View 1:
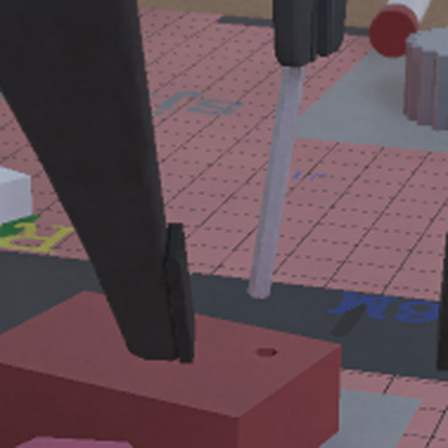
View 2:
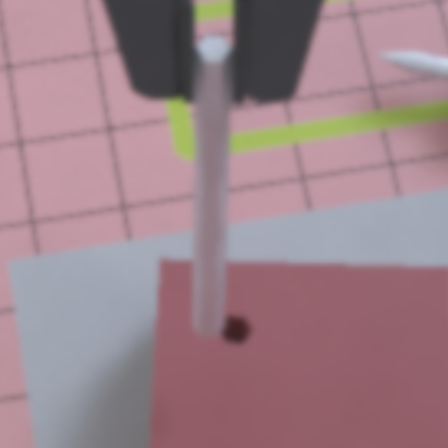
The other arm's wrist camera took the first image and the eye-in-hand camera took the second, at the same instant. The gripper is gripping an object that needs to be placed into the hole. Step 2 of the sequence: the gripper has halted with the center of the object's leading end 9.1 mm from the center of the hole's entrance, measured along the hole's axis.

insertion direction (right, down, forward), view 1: [-0.04, 0.90, 0.44]

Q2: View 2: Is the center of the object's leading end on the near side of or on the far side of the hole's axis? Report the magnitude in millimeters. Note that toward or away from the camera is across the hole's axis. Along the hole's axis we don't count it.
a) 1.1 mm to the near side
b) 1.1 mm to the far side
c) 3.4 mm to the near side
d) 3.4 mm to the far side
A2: c

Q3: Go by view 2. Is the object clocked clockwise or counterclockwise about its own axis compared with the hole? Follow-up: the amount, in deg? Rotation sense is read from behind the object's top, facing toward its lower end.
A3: Unclear from this view: somewhere between 4° clockwise and 24° counterclockwise. A closer look or another angle would help.

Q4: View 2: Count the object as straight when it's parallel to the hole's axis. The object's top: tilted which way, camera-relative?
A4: Away from the camera.
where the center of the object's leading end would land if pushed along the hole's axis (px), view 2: (208, 354)
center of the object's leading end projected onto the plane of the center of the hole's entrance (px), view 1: (257, 342)
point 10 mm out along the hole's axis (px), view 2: (235, 298)
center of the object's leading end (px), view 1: (258, 294)
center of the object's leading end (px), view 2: (208, 326)
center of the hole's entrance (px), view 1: (266, 352)

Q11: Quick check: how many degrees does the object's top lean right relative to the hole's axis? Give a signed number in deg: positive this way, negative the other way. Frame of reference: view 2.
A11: 1
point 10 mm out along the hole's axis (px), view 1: (267, 299)
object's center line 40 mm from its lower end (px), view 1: (292, 79)
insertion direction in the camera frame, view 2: [-0.02, 0.43, 0.90]
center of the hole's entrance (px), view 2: (235, 329)

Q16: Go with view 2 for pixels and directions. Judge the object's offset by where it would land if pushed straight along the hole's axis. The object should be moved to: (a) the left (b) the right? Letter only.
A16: b

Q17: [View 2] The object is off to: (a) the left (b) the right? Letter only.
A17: a
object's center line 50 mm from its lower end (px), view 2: (213, 71)

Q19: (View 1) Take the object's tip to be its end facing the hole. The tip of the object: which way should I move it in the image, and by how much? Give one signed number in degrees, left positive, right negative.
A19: -8°

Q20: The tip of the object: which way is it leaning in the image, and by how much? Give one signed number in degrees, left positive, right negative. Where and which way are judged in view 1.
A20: 8°
